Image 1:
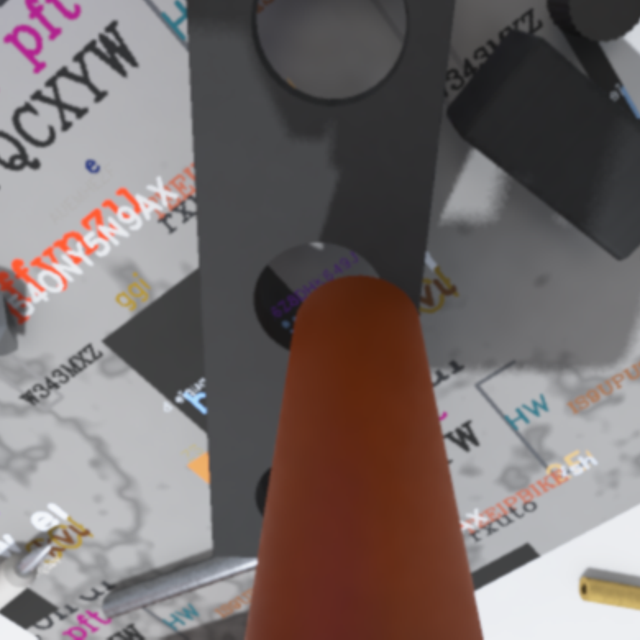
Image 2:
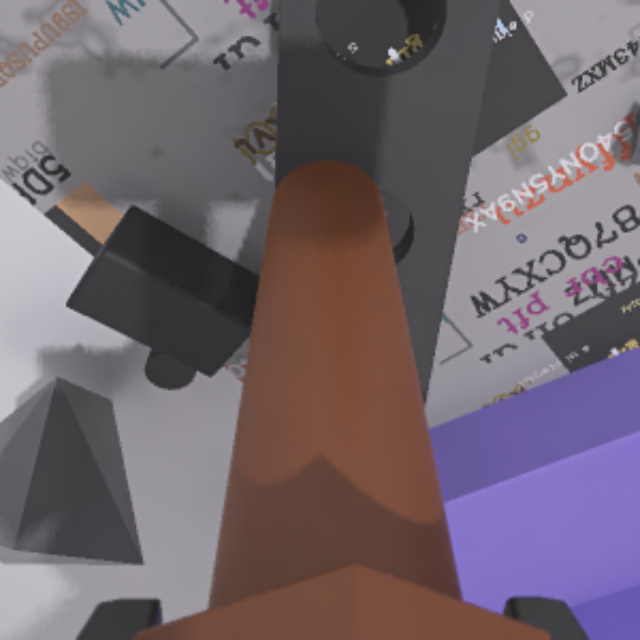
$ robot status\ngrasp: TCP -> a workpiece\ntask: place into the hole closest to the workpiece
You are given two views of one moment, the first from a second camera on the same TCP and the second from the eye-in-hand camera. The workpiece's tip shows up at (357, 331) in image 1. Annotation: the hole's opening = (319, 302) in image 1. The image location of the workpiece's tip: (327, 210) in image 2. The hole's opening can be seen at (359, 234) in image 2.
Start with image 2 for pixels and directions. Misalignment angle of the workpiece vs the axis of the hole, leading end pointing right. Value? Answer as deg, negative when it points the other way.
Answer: 0
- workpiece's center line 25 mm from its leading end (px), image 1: (359, 400)
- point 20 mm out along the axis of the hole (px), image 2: (365, 282)

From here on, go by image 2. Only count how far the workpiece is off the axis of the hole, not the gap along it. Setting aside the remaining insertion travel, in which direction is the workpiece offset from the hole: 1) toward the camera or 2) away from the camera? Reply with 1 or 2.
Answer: 1

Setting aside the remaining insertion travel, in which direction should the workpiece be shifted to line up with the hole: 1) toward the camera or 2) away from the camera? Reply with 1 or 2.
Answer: 2
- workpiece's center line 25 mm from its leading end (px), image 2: (328, 270)
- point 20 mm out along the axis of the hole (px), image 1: (314, 352)
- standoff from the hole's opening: 0 mm

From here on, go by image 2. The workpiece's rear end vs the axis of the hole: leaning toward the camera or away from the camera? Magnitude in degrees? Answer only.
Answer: 0°
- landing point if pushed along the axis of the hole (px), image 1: (357, 331)
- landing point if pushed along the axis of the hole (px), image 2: (327, 209)
